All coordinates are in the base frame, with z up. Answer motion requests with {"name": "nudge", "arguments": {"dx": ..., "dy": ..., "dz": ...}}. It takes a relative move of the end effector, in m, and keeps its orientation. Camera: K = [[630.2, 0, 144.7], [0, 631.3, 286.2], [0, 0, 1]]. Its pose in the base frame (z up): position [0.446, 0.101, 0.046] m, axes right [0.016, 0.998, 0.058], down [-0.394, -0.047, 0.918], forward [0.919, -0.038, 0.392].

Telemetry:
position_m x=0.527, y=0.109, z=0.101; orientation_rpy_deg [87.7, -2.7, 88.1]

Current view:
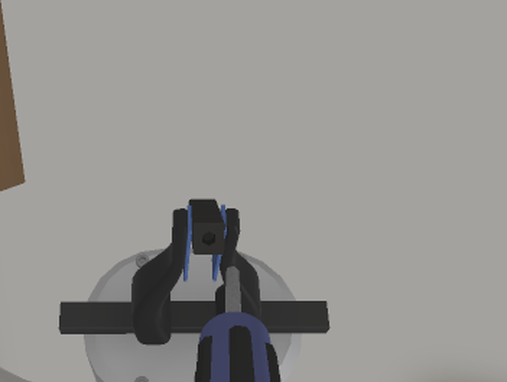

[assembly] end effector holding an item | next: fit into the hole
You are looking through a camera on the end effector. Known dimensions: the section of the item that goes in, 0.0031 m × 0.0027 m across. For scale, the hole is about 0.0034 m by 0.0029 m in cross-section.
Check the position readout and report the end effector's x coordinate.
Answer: 0.527 m
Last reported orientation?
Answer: [87.7, -2.7, 88.1]
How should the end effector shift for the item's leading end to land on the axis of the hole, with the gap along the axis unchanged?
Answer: {"name": "nudge", "arguments": {"dx": 0.000, "dy": -0.005, "dz": -0.008}}
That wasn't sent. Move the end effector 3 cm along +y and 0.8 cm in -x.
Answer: {"name": "nudge", "arguments": {"dx": -0.008, "dy": 0.030, "dz": 0.000}}
